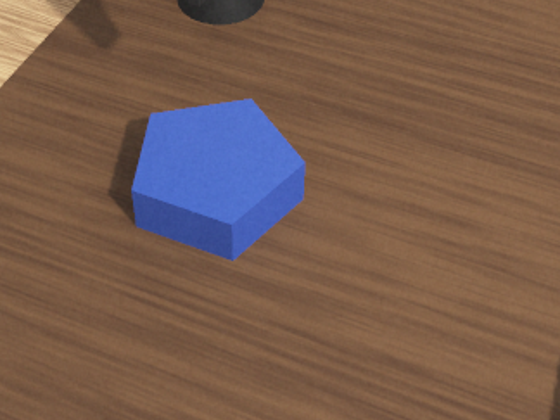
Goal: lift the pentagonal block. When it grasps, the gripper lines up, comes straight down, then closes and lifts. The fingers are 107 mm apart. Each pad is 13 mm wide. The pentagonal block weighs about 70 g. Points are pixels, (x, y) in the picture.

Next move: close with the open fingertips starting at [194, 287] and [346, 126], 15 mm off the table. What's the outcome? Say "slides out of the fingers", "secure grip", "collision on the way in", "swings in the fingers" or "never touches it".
secure grip
